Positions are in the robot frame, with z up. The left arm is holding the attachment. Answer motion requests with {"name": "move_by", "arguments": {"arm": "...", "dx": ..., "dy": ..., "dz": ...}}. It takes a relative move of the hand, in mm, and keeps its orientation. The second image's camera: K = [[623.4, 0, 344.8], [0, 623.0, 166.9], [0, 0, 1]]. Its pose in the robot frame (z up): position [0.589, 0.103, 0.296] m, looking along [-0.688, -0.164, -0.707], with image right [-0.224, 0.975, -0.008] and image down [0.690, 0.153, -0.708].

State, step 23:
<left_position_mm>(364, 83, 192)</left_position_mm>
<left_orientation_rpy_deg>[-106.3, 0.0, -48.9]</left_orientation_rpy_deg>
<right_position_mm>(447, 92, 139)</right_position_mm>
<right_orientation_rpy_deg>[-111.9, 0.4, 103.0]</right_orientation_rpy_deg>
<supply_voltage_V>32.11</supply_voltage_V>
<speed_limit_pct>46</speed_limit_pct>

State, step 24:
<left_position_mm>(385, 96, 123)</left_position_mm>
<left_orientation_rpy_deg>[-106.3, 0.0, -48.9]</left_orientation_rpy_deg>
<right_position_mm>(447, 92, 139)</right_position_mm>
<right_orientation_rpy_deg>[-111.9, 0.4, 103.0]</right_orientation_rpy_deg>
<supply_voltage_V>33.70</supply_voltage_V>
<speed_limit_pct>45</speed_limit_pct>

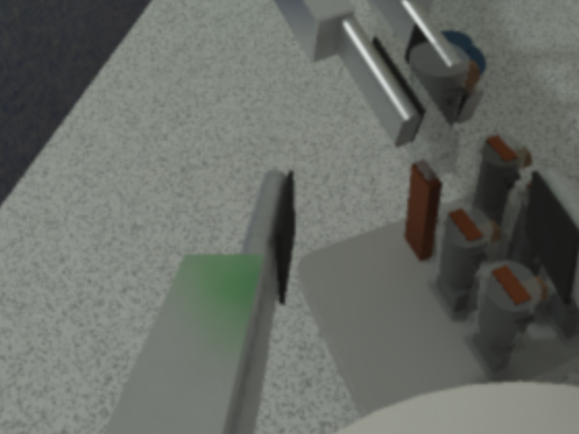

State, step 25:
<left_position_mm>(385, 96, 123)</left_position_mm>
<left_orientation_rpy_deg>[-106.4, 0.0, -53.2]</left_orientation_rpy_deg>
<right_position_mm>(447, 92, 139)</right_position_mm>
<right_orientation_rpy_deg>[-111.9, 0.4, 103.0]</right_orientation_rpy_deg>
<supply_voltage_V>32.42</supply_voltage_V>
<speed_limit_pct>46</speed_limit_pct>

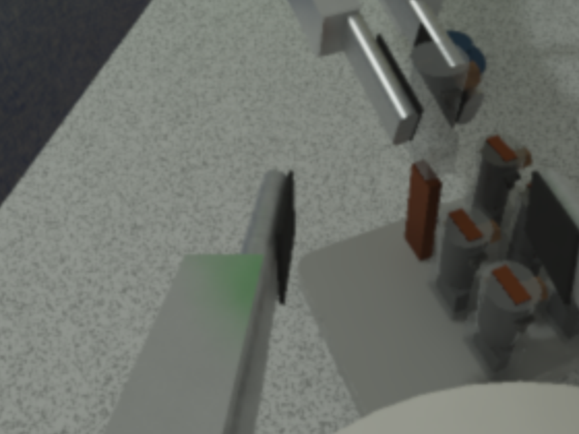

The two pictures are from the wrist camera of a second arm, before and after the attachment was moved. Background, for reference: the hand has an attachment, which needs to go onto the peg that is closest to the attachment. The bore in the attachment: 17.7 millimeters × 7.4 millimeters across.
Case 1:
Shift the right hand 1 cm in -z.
{"name": "move_by", "arguments": {"arm": "right", "dx": 0, "dy": 0, "dz": -10}}
